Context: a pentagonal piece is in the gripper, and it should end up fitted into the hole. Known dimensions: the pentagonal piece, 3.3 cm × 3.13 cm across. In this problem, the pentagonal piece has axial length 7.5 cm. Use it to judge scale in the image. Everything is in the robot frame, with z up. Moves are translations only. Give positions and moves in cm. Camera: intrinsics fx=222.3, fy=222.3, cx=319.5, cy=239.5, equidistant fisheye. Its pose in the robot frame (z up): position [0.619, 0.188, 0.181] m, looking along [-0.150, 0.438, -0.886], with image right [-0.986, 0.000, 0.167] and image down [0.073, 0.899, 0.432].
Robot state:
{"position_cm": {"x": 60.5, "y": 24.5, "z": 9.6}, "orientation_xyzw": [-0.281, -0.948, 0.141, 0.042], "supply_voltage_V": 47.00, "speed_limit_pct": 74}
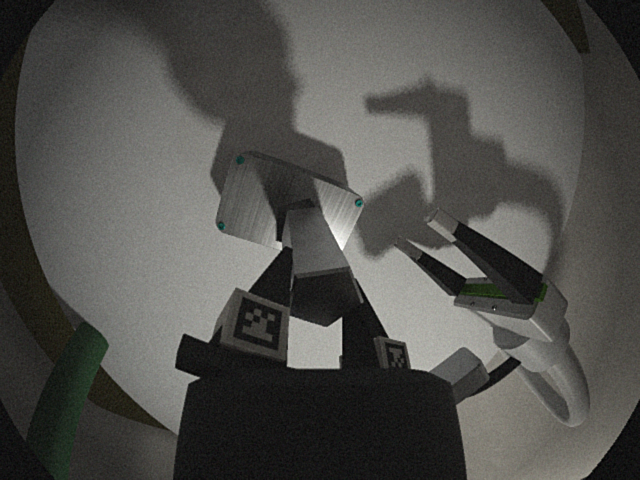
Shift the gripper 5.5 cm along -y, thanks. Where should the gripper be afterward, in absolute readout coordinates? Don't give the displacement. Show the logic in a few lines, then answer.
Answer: Now at {"x": 60.5, "y": 24.5, "z": 9.6}
Move by {"x": 0.0, "y": -5.5, "z": 0.0}
x: 60.5 + 0.0 = 60.5
y: 24.5 - 5.5 = 19.0
z: 9.6 + 0.0 = 9.6
=> {"x": 60.5, "y": 19.0, "z": 9.6}
